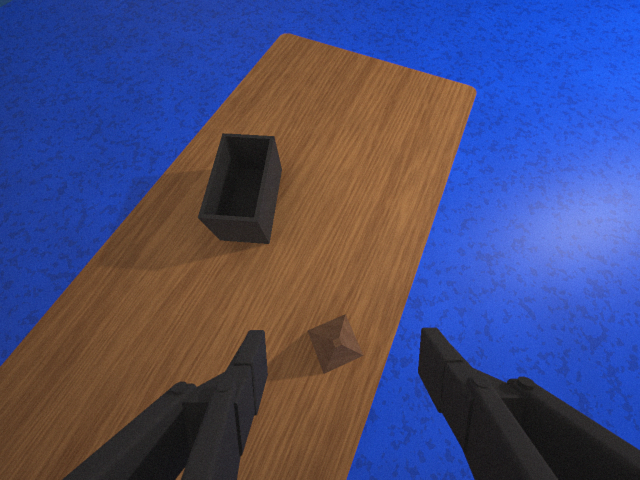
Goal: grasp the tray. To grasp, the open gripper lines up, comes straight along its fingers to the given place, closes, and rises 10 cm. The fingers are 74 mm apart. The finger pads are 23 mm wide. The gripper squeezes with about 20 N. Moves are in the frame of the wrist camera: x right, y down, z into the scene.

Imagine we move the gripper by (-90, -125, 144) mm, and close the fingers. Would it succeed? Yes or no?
Yes

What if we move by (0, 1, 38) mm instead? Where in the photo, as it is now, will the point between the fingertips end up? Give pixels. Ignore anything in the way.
(337, 328)

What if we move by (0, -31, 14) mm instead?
(340, 282)
